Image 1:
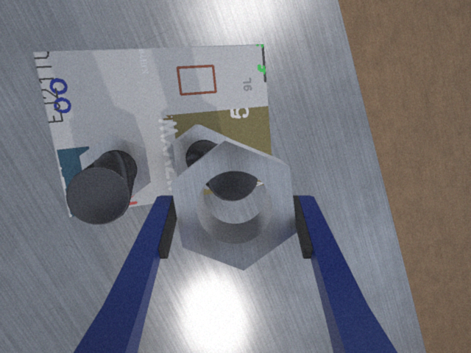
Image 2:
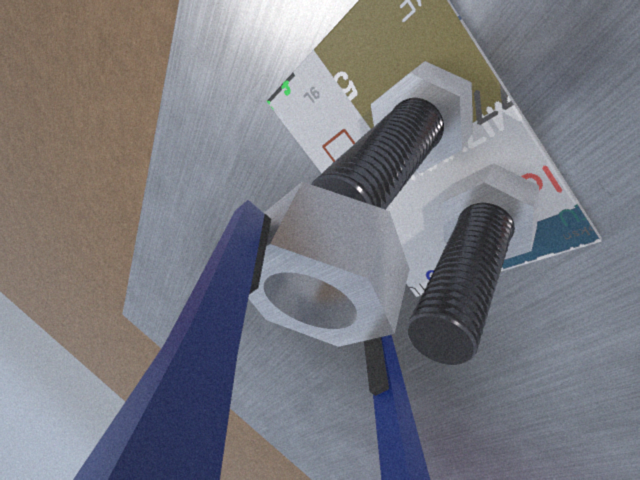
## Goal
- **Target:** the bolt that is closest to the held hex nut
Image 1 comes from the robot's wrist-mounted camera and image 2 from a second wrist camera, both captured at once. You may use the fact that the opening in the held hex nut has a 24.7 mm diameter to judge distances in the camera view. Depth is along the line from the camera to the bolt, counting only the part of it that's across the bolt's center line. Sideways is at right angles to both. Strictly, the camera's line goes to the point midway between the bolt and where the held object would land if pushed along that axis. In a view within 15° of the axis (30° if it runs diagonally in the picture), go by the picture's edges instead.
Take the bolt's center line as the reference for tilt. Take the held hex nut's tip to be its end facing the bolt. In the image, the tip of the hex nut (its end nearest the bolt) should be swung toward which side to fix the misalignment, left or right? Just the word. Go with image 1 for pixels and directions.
left
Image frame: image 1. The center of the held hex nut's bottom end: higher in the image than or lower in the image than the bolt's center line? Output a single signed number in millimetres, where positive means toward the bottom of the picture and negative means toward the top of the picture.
4.4
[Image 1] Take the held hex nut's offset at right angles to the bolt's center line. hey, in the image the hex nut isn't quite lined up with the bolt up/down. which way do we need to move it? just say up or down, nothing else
up
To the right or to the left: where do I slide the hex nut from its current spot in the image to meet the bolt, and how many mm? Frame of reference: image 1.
To the right, 3.9 mm
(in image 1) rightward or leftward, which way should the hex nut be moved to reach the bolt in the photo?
rightward
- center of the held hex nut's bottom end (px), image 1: [234, 193]
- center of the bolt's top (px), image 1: [234, 176]
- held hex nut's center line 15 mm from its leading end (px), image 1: [234, 203]
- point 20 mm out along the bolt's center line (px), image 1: [249, 185]
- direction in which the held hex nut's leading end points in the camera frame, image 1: [0.00, -0.17, 0.98]
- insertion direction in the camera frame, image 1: [-0.28, -0.17, 0.94]
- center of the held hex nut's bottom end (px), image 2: [333, 241]
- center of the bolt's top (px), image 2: [337, 209]
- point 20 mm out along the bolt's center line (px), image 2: [304, 245]
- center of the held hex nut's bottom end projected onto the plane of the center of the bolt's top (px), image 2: [355, 216]
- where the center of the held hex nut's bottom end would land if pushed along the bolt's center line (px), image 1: [225, 186]
